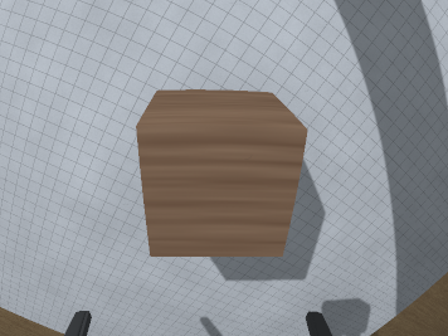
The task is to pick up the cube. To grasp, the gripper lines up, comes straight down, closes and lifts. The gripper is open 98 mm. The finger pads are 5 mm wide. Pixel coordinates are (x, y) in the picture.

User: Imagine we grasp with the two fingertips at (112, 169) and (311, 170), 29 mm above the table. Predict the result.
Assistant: It's held firmly, and lifts cleanly.
